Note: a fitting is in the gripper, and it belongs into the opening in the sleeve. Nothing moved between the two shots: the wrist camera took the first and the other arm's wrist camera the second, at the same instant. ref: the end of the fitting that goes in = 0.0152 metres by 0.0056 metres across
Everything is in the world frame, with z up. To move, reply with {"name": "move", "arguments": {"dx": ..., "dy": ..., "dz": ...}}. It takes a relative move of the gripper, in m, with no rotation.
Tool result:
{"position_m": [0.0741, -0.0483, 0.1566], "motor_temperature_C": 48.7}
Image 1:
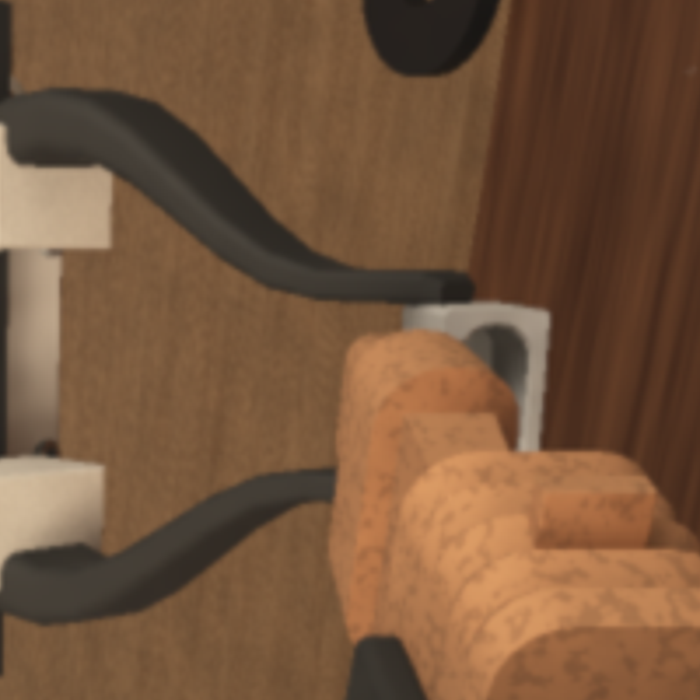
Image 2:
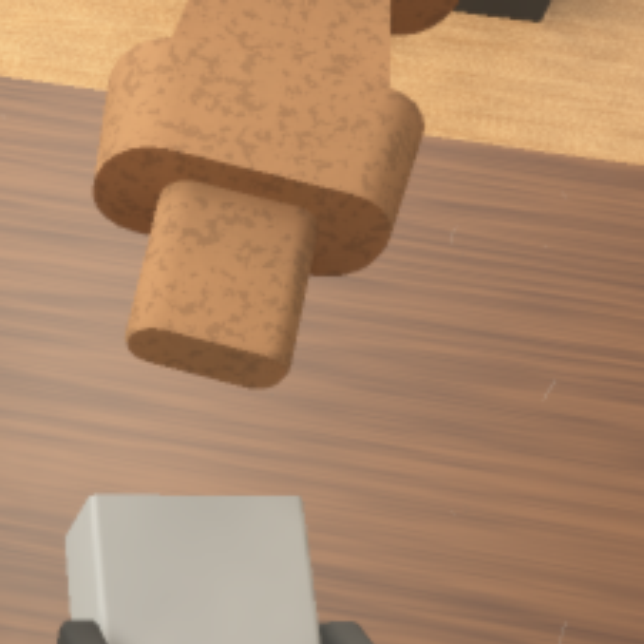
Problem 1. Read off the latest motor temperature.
48.7 C

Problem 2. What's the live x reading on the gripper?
0.0741
